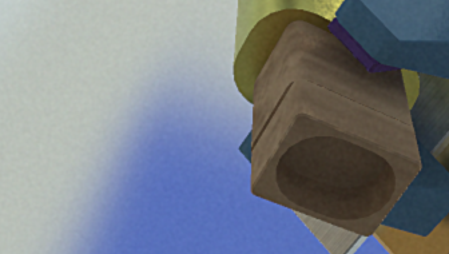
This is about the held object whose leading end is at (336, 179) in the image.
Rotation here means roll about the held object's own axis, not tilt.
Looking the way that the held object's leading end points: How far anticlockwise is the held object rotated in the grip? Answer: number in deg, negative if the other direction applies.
-4.3

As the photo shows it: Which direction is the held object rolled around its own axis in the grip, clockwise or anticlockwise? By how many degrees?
4.3 deg anticlockwise

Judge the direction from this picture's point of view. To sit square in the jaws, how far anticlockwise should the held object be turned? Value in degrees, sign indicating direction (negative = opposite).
-4.3

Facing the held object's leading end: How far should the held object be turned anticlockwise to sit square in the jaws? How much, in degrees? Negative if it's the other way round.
-4.3
